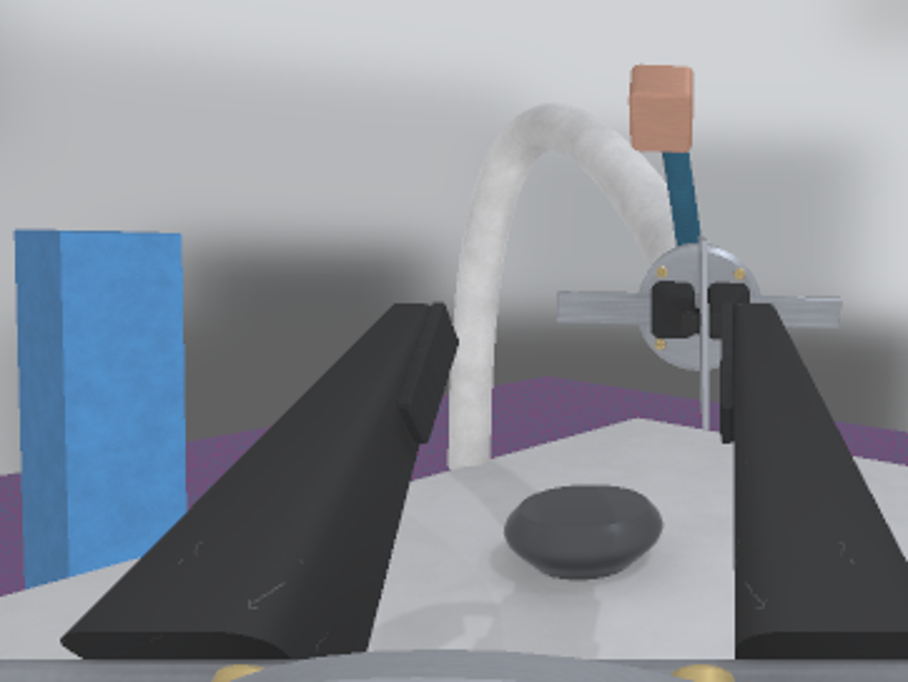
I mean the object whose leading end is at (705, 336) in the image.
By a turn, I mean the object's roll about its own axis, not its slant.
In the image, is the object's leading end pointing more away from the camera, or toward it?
Toward
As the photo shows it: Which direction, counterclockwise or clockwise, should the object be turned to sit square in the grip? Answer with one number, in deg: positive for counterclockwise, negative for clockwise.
-2
